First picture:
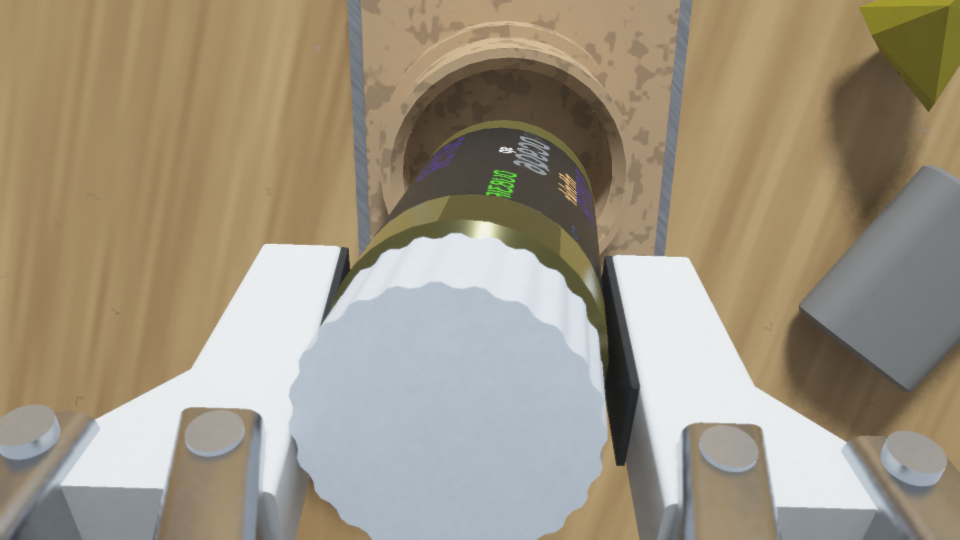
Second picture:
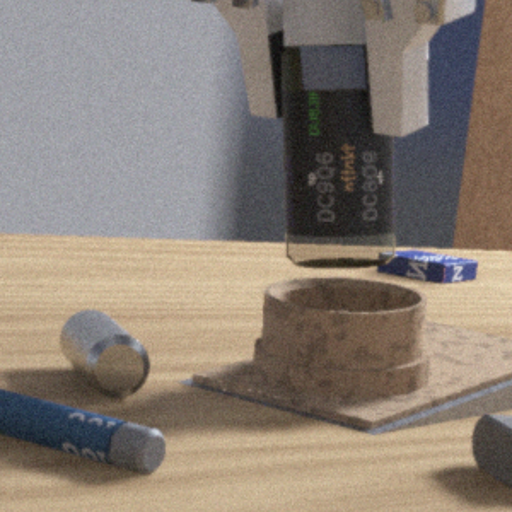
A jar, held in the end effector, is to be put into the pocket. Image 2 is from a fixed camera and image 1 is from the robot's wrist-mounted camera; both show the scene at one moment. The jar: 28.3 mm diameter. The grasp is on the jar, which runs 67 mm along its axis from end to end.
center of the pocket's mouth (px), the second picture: (345, 294)
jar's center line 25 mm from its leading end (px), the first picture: (490, 259)
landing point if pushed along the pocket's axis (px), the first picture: (503, 190)
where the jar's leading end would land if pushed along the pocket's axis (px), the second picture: (338, 295)
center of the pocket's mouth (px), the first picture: (507, 178)
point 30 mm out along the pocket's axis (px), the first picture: (514, 240)
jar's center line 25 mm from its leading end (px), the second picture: (339, 165)
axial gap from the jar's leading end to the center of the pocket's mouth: 0.84 cm
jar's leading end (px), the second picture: (340, 263)
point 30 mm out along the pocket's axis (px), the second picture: (351, 179)
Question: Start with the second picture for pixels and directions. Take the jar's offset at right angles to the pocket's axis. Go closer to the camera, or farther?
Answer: Farther.
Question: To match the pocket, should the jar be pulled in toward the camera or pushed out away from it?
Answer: Pushed out
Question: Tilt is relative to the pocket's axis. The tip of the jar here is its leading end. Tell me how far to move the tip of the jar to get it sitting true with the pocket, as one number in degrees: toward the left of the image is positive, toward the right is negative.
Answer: 4°
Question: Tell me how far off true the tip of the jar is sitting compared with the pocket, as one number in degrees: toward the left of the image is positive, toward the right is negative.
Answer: -4°
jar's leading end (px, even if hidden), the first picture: (504, 205)
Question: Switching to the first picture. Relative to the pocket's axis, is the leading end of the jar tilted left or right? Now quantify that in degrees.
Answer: 6 degrees right
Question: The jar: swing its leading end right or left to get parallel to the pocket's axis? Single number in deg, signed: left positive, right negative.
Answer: 6
